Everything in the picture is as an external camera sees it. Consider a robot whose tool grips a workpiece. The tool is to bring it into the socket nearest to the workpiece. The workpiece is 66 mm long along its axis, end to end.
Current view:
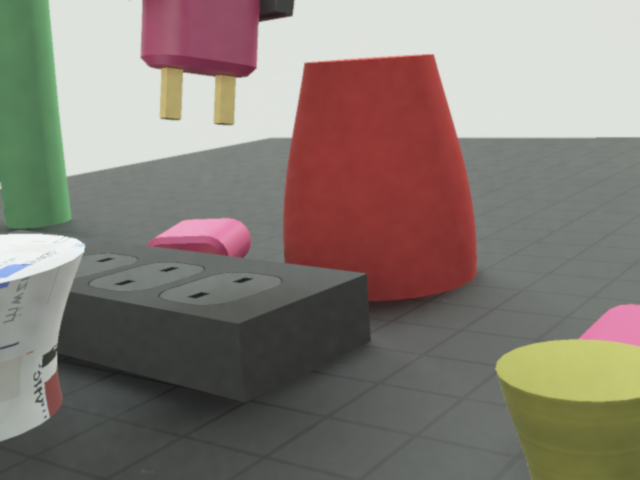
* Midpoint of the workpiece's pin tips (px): (197, 122)
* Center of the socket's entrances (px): (221, 287)
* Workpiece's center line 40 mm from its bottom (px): (202, 8)
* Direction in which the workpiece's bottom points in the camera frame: [-0.04, 1.00, 0.05]
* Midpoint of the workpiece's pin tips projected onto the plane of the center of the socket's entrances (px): (212, 280)
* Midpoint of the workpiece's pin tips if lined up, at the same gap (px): (206, 124)
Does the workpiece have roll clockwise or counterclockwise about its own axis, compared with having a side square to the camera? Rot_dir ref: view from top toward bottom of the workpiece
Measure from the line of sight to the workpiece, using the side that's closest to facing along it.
Counterclockwise
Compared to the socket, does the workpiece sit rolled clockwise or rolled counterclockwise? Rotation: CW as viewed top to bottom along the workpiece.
Clockwise
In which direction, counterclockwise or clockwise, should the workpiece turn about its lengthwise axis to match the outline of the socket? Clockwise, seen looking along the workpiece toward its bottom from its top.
Counterclockwise
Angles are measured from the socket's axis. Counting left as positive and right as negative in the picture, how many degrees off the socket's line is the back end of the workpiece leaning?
-7.5°
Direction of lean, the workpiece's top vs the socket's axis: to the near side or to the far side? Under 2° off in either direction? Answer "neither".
Far side
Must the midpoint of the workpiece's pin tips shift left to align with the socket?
No
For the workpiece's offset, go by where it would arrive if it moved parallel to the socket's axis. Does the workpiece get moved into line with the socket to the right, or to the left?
right
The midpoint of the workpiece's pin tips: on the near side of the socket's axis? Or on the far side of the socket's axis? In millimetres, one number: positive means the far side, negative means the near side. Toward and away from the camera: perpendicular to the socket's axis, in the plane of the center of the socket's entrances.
+11.4
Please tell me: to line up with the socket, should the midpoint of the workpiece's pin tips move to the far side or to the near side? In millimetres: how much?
Near side, 11.4 mm
